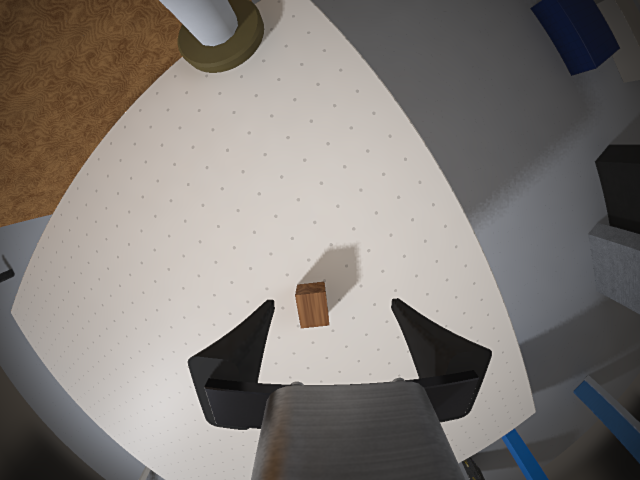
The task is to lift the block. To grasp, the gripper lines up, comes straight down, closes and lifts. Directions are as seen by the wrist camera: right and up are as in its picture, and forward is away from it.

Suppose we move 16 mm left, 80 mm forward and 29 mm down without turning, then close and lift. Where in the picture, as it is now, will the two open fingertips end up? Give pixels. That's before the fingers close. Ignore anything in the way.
[271, 314] and [352, 314]

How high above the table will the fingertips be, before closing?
34 mm

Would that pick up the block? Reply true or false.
false

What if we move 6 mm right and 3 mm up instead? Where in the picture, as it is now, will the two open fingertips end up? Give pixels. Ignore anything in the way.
[283, 301] and [400, 299]

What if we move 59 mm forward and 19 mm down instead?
[286, 310] and [373, 310]

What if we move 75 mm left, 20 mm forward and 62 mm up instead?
[183, 213] and [280, 211]

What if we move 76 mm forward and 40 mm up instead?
[287, 242] and [371, 242]
